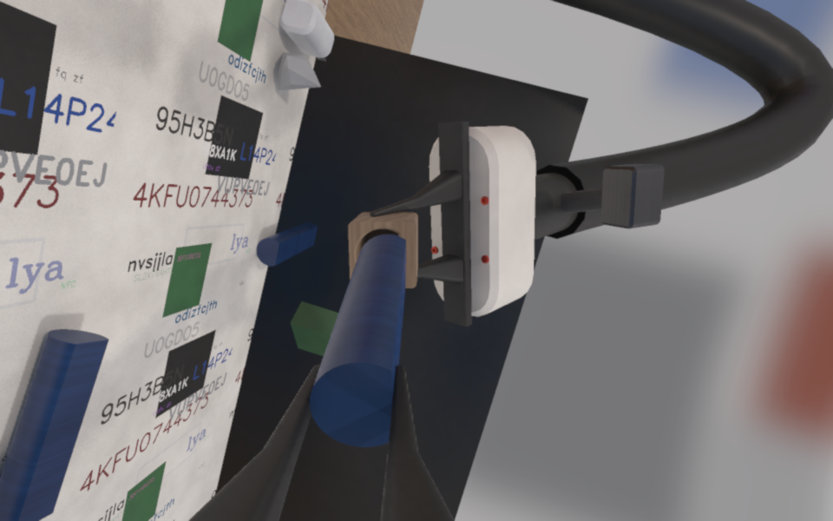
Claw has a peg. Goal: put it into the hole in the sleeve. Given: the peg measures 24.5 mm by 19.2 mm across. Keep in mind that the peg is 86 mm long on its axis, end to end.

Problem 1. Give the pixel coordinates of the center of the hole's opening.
(382, 255)
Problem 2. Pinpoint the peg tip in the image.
(388, 262)
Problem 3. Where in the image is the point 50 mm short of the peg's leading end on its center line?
(376, 326)
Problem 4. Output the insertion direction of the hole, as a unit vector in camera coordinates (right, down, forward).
[0.02, -0.22, 0.98]
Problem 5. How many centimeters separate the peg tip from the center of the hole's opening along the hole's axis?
Unclear when looking along the axis: roughly 1.9 to 4.1 cm. A side view would help.
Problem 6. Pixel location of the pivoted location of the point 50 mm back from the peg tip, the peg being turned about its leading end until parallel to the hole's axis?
(375, 300)
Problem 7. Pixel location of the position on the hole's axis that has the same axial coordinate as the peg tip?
(376, 270)
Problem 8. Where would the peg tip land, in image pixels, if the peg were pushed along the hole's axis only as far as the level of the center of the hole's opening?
(393, 249)
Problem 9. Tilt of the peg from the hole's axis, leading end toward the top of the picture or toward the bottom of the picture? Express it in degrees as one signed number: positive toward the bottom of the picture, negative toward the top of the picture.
-10
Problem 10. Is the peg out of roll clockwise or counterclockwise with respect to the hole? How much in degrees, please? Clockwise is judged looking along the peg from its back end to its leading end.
clockwise, 1°
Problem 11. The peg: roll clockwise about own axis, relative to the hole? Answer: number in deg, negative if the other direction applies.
1
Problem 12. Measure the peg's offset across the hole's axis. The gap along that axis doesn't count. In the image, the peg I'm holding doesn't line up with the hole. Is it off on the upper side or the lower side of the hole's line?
upper
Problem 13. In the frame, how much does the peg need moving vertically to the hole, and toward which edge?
3 mm, toward the bottom edge
